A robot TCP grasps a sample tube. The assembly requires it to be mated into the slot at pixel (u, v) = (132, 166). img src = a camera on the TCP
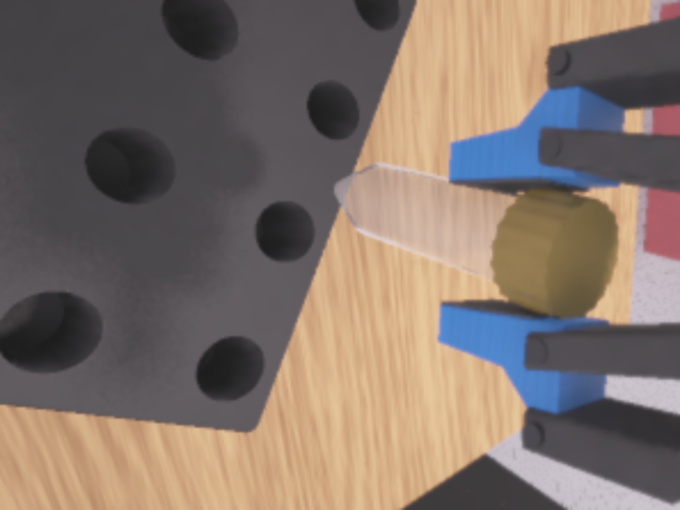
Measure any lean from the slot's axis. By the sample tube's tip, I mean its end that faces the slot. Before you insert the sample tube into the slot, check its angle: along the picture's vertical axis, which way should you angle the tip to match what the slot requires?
Down
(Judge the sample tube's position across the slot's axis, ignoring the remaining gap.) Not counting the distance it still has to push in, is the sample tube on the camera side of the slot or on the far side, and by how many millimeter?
On the far side, 36 mm.
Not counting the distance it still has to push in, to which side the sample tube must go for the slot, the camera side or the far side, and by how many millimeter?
To the camera side, 36 mm.
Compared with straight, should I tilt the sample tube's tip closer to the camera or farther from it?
Closer to the camera.
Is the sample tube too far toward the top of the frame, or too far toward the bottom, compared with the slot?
Too far toward the bottom
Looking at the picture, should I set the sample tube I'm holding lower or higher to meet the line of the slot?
higher
